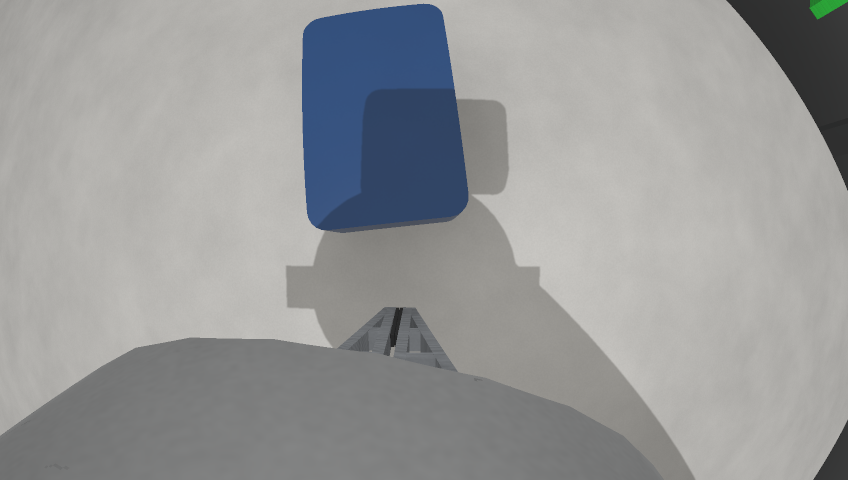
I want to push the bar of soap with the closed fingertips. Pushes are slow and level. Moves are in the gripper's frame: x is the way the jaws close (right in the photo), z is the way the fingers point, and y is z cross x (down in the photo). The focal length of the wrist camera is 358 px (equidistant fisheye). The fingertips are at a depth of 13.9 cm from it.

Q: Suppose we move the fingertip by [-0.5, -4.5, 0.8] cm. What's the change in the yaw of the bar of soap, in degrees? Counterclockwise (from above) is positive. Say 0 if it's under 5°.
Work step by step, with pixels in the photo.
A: The push goes from [399, 312] to [387, 195].
In the photo, it goes mostly up.
The center of mass is at [381, 115].
The push's line passes through the center of mass.
Pushing up, through the center of mass, slides it with almost no turn.
Answer: 0

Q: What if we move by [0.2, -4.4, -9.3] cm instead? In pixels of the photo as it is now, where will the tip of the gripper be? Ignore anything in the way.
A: [354, 239]

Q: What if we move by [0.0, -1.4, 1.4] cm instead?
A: [401, 269]

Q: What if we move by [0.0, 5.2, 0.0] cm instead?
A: [402, 417]
